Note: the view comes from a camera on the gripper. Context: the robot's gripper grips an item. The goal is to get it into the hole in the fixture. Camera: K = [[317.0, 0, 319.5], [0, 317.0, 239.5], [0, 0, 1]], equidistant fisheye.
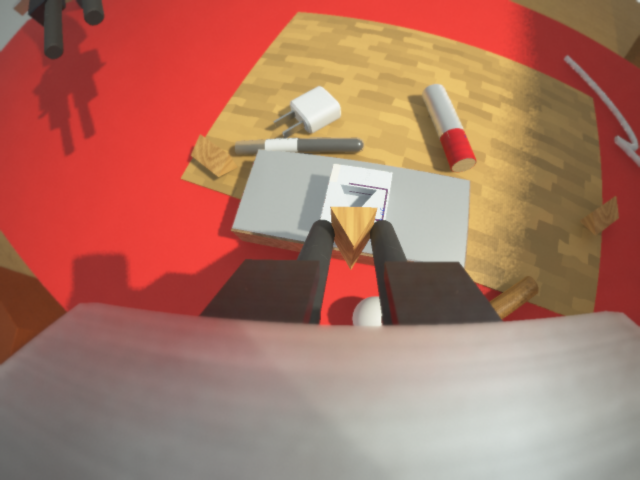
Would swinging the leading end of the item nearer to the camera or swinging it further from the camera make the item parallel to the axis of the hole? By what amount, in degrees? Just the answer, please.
Further, 2°
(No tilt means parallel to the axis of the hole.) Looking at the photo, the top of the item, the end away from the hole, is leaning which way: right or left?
right
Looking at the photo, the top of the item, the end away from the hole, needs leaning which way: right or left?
left
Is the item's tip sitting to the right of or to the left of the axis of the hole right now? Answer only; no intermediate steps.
Left
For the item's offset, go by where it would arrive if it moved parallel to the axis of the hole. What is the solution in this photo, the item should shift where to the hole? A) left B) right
B
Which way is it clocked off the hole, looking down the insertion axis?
Counterclockwise
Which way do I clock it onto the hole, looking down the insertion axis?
Clockwise
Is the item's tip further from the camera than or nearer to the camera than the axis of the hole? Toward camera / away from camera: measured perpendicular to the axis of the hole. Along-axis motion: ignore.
Nearer
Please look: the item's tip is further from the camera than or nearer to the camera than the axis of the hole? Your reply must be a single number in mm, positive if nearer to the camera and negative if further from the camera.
27.6
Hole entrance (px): (356, 196)
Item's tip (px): (350, 249)
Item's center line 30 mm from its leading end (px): (353, 223)
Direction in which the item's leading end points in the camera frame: [0.06, 0.34, 0.94]
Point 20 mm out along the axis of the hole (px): (356, 176)
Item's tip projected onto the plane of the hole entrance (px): (351, 250)
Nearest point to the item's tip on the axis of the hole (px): (356, 194)
